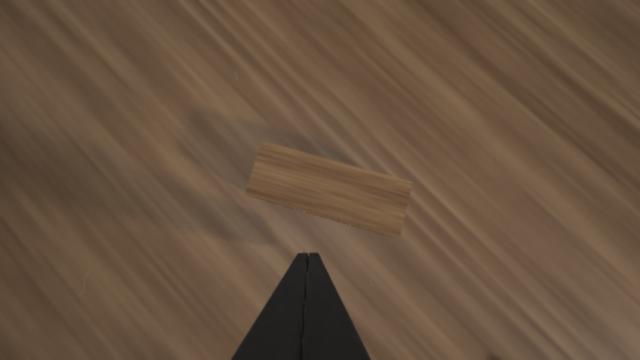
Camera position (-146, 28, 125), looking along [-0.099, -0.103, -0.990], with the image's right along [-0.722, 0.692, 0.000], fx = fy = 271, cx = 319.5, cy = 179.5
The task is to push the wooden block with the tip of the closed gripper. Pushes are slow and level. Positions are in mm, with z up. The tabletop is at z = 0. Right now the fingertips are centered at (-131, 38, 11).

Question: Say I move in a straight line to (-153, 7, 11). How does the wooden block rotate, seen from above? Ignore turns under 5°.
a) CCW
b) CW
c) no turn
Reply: b
